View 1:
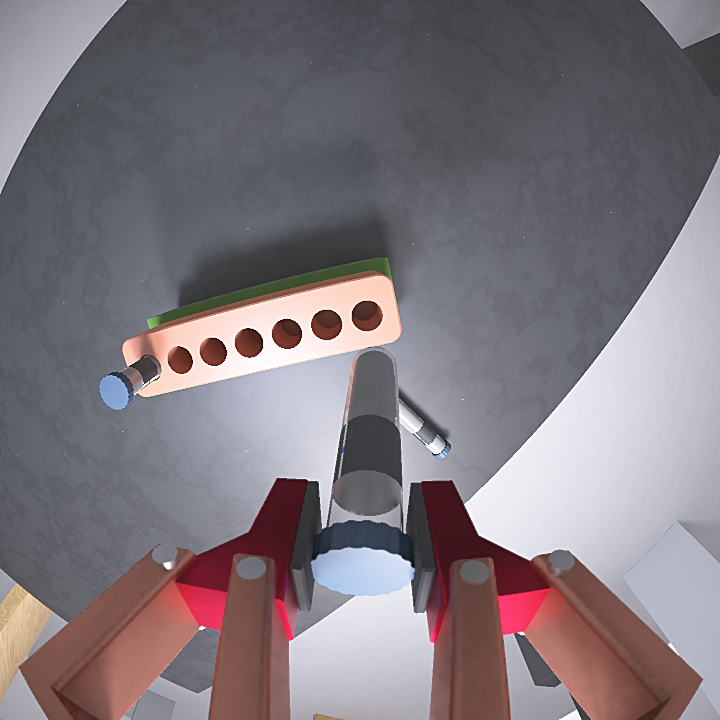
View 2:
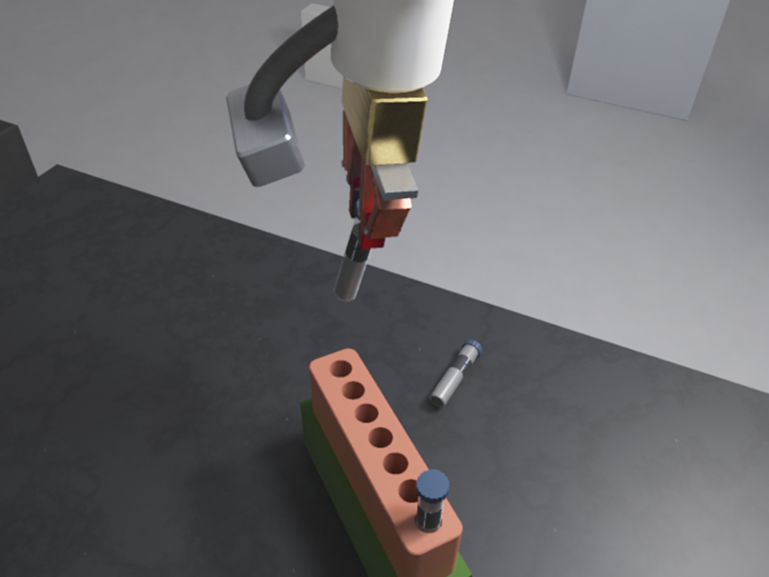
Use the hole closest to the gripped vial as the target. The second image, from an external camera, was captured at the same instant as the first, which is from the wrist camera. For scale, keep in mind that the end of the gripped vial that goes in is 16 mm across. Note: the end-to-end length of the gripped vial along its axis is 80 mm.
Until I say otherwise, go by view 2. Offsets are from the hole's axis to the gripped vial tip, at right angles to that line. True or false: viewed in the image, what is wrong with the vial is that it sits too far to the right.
True

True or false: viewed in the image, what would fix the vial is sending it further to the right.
False

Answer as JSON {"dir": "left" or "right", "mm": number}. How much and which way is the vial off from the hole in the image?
{"dir": "right", "mm": 4.6}

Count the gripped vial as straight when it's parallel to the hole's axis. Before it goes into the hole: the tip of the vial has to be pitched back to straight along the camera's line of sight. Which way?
Toward the lens

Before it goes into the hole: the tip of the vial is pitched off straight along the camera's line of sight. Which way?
Away from the lens

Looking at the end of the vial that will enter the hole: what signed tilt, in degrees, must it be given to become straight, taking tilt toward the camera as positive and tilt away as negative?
4°

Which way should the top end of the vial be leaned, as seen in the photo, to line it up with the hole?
Left

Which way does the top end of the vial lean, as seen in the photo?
Right

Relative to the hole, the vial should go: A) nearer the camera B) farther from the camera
B

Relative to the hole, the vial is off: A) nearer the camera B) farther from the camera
A
